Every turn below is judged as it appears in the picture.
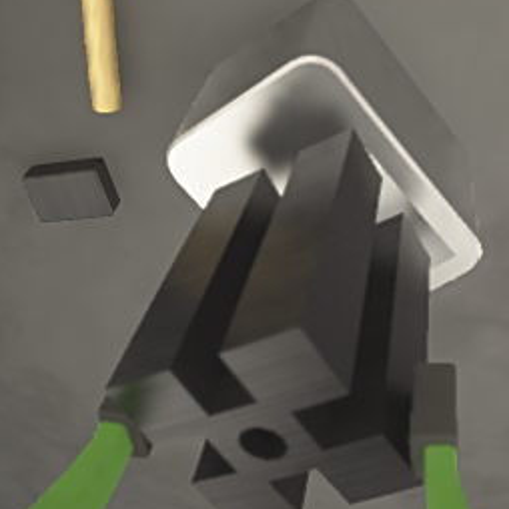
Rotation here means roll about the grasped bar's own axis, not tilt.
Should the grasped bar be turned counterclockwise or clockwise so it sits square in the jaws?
clockwise
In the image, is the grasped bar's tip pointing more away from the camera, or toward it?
away
